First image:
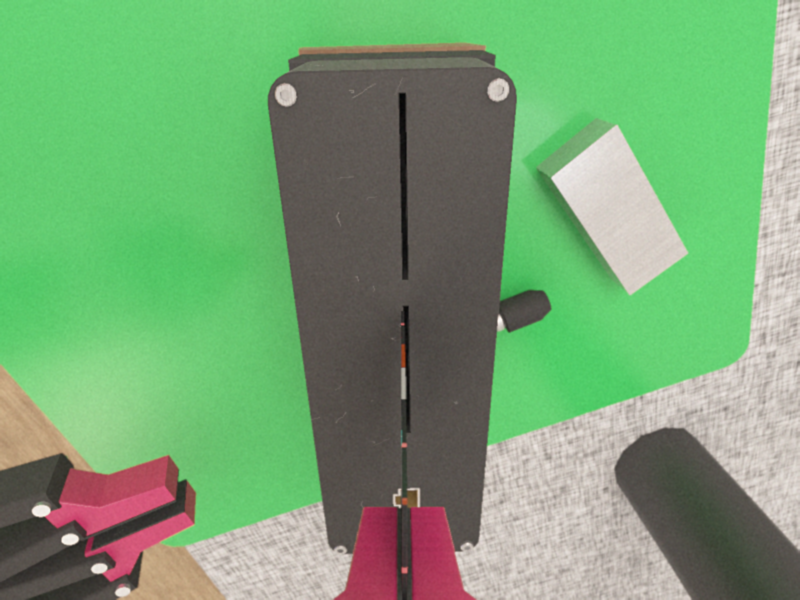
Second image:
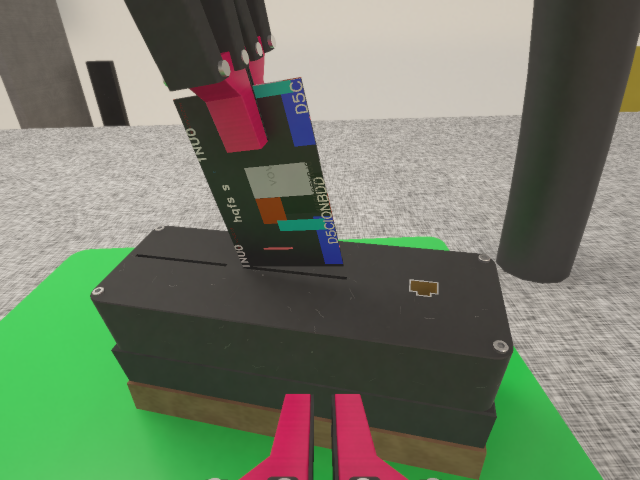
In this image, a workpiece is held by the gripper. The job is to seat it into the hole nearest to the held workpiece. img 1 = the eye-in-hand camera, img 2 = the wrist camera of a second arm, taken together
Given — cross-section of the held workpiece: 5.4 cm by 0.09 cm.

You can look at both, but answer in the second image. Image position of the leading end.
[291, 266]
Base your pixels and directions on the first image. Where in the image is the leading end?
[402, 384]
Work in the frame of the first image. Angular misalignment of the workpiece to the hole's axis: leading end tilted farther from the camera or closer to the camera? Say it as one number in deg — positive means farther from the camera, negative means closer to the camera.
9
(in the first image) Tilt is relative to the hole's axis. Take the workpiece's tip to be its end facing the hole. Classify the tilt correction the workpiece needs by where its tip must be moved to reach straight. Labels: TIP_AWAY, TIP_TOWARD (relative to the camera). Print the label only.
TIP_TOWARD
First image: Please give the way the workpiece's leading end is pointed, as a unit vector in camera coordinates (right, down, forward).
[0.00, -0.34, 0.94]
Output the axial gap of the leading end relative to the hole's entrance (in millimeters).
6 mm
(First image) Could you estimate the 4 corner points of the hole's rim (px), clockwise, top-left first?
[402, 306], [409, 306], [410, 432], [405, 432]
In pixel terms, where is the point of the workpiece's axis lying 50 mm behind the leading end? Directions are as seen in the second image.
[261, 175]
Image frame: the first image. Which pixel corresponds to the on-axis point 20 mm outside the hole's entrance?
[408, 412]
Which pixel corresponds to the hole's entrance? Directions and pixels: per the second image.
[293, 272]
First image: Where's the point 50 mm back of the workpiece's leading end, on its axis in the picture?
[403, 484]
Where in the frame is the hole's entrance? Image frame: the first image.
[407, 374]
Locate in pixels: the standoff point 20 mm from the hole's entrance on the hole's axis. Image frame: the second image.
[289, 241]
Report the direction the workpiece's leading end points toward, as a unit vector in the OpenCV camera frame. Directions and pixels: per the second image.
[0.21, 0.80, 0.56]
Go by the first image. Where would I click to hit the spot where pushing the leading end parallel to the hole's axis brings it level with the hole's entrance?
[402, 374]
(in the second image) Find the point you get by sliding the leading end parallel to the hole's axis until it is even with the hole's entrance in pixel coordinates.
[292, 274]
